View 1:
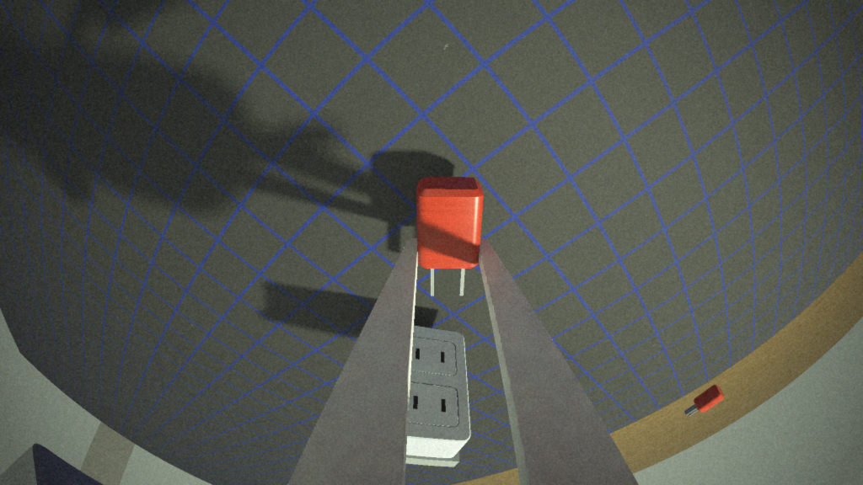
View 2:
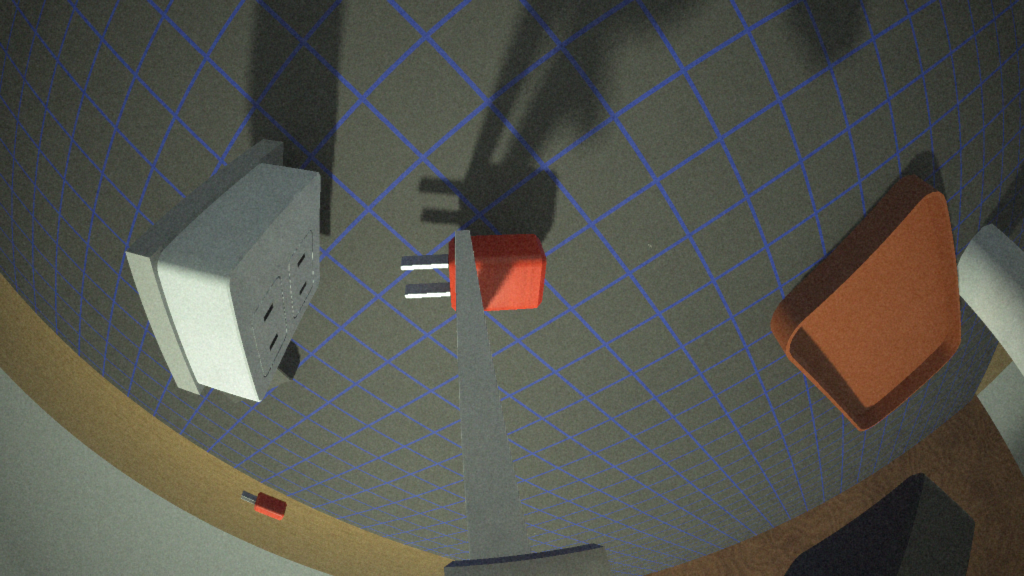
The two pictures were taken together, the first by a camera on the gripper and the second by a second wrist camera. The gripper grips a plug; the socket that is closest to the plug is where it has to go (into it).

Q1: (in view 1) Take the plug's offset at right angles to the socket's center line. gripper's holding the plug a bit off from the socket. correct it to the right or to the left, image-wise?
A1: to the right

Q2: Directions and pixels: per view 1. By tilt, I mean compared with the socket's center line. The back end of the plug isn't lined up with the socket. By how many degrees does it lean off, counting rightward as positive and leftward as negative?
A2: -14.3°

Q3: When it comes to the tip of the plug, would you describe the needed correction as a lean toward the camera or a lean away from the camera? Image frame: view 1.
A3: Away

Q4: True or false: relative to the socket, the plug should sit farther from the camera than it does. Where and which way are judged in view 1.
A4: False
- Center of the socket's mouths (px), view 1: [430, 355]
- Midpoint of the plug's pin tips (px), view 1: [446, 292]
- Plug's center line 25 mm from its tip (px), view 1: [448, 242]
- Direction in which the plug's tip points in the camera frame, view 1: [0.00, 0.87, 0.48]
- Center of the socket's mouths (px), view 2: [302, 274]
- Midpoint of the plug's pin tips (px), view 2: [403, 277]
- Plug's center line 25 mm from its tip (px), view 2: [471, 273]
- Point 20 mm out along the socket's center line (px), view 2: [354, 285]
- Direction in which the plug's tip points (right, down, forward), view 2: [-0.99, 0.05, -0.14]
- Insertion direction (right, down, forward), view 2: [-0.96, -0.20, -0.18]
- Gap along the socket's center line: 36.0 mm
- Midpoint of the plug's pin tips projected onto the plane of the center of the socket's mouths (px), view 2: [311, 258]
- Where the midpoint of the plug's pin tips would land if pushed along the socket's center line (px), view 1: [428, 341]
